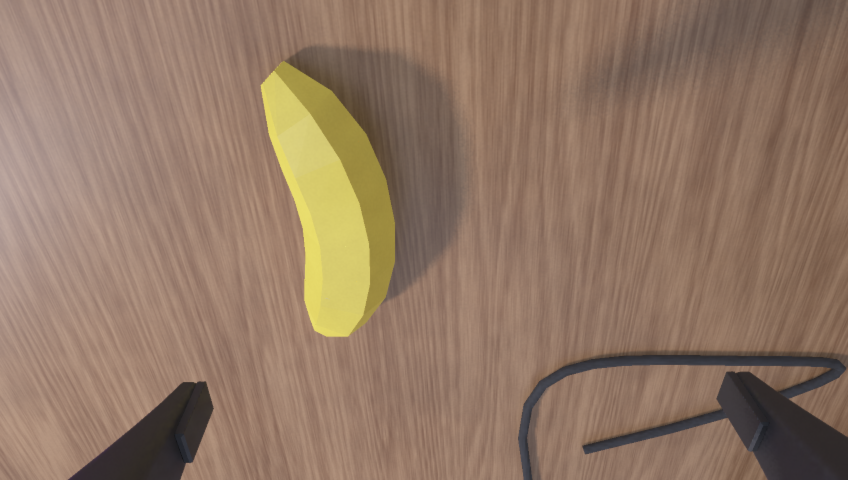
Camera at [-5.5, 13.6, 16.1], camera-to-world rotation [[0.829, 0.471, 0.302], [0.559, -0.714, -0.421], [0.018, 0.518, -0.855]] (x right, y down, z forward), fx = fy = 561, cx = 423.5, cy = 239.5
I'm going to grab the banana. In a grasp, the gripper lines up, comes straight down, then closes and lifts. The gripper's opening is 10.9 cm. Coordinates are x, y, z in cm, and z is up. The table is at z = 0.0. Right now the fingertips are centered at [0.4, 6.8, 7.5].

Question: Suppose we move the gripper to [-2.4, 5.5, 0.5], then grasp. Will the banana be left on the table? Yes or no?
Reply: No

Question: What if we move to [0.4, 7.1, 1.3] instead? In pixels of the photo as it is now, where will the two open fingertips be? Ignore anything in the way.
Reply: [278, 232] and [634, 227]

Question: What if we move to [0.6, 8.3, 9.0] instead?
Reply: [228, 412] and [833, 400]

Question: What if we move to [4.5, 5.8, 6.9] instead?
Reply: [354, 463] and [786, 455]

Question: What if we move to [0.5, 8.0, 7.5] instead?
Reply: [236, 357] and [769, 347]
